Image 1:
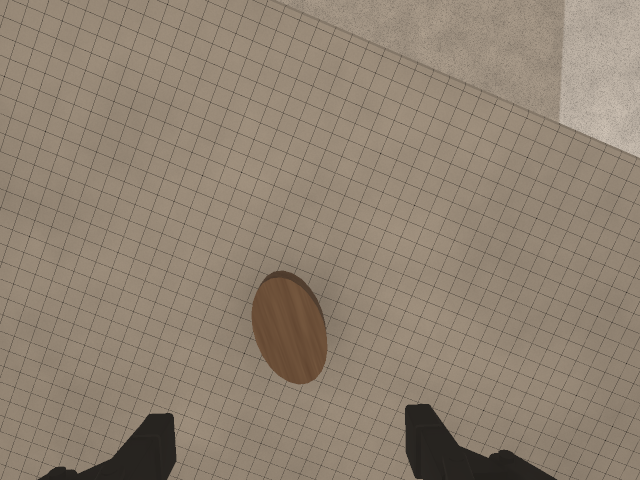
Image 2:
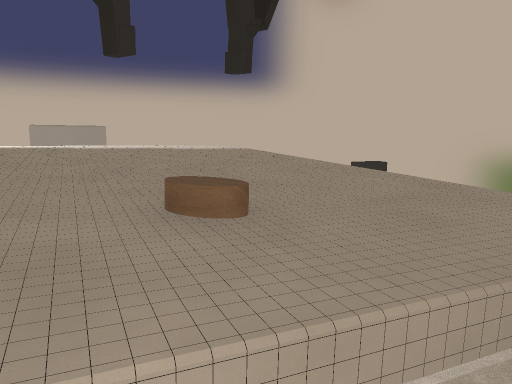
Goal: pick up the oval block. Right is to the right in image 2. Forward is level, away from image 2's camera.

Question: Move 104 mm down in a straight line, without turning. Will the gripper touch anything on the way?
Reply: Yes
